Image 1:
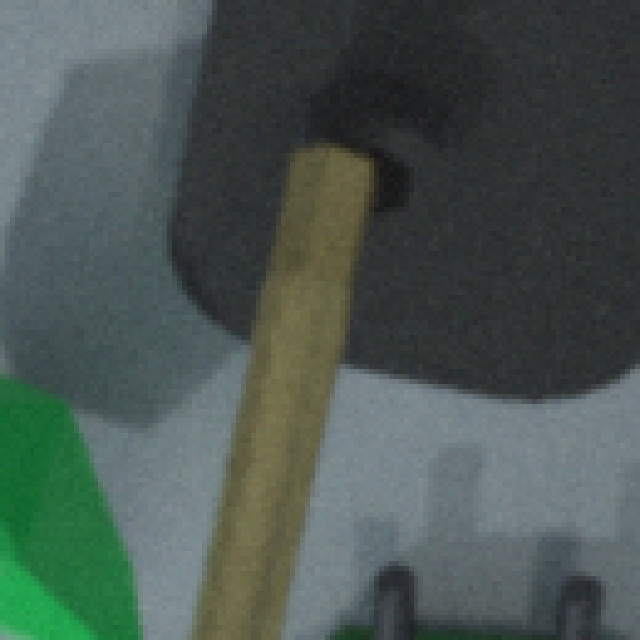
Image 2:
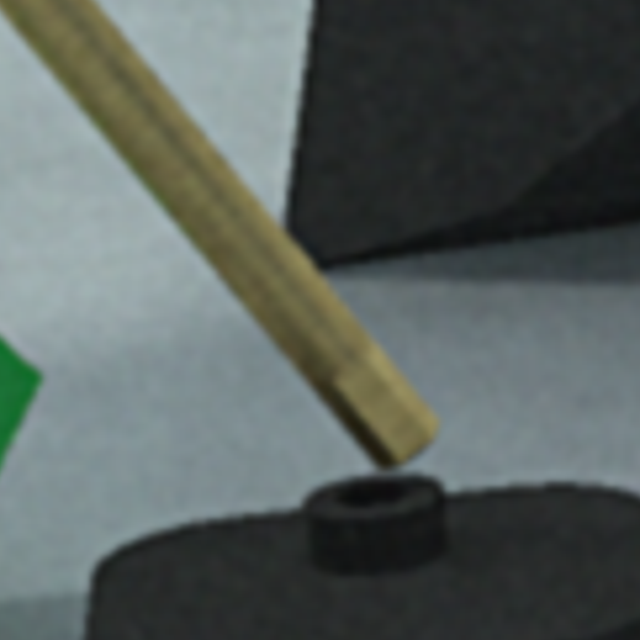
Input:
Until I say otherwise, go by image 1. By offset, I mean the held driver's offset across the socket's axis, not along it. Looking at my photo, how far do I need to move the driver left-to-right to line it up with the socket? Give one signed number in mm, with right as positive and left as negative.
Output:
+2.8 mm
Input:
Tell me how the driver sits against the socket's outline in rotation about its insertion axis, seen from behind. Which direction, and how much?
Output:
Counterclockwise, 14 degrees
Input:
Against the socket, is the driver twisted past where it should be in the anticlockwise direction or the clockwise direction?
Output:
anticlockwise
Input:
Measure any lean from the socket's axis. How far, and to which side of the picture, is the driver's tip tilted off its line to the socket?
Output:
4° to the right
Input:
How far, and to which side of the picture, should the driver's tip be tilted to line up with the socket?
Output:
4° to the left
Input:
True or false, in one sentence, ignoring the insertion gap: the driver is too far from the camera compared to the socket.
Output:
False, it is not too far from the camera.
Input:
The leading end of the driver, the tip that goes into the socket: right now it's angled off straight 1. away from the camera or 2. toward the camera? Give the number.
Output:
2
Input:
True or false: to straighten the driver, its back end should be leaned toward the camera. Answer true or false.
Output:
true
